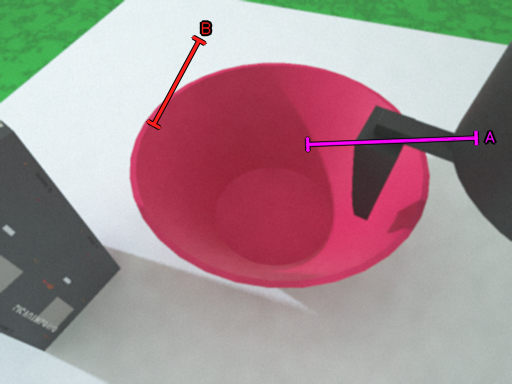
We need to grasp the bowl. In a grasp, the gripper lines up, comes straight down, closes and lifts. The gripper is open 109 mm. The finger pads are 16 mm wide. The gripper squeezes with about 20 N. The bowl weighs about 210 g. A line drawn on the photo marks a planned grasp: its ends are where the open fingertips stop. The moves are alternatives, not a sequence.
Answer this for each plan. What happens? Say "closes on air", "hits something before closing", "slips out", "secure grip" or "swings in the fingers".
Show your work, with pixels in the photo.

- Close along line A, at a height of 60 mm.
Open fingertips: [307, 144] and [476, 138]
Way in: clear.
The fingers overlap it by 13 mm from their tips.
Width at the pads: 13 mm
Once gripped, the pads press on it about 15° from head-on.
Weight: about 210 g
Center of mass: [275, 189], 79 mm horizontally from the middle of where it's gripped
That's more twist than the pads can resist.
Answer: swings in the fingers

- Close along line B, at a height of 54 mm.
Open fingertips: [153, 124] and [199, 40]
Way in: a finger hits the bowl at [154, 111].
Answer: hits something before closing
